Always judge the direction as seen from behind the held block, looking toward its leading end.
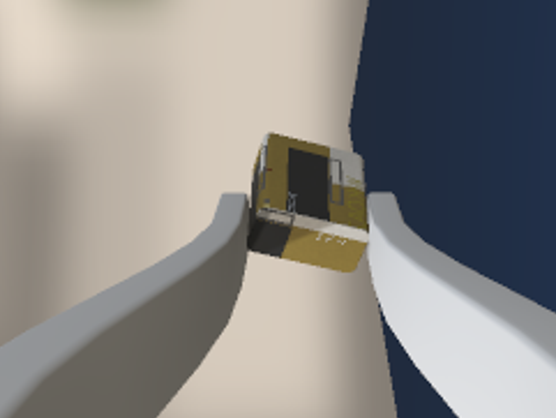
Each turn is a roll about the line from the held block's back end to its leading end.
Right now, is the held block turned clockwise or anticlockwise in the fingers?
clockwise
